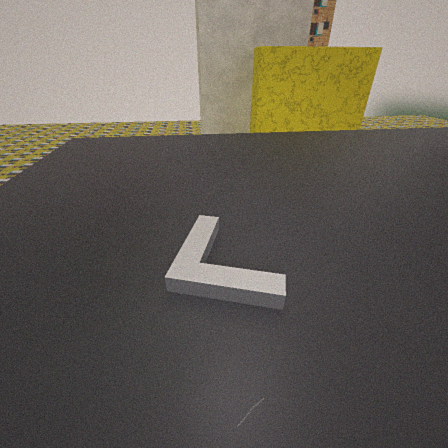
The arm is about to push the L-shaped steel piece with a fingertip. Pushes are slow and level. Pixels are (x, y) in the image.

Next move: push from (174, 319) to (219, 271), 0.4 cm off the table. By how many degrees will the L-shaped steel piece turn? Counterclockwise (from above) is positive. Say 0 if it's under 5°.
12
